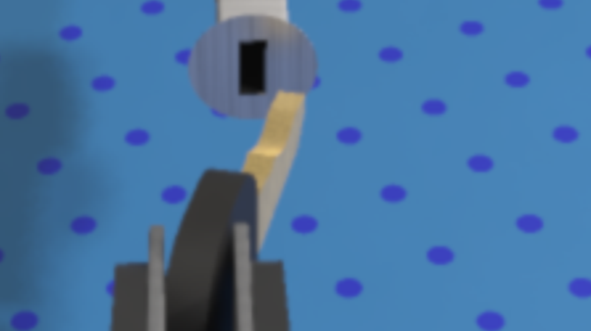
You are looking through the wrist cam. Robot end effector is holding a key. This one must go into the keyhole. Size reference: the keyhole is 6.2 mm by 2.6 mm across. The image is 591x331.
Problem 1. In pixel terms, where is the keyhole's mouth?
(252, 67)
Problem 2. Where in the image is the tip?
(291, 101)
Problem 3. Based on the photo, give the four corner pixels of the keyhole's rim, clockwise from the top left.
(238, 40), (267, 39), (266, 94), (238, 95)
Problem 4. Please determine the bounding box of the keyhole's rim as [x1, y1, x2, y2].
[238, 39, 267, 95]
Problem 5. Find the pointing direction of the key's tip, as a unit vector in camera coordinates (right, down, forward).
[0.24, -0.55, 0.80]
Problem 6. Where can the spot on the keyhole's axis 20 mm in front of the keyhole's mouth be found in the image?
(260, 205)
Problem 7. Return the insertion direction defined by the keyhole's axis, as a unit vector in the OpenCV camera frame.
[0.00, -0.66, 0.76]
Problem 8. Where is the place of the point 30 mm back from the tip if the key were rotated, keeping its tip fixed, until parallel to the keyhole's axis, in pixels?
(309, 327)
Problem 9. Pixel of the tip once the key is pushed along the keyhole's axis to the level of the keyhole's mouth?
(289, 67)
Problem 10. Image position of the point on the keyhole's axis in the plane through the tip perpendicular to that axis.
(254, 101)
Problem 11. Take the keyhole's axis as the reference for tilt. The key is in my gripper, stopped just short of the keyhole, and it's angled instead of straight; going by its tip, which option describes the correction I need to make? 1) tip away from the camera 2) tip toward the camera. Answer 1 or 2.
2
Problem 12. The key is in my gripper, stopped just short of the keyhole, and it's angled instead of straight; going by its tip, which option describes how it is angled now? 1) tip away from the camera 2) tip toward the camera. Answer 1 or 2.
1
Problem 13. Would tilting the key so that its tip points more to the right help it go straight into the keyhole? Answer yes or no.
no
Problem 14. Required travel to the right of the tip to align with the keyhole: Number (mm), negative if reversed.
-3
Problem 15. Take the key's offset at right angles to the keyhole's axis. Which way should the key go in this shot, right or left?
It should go left.
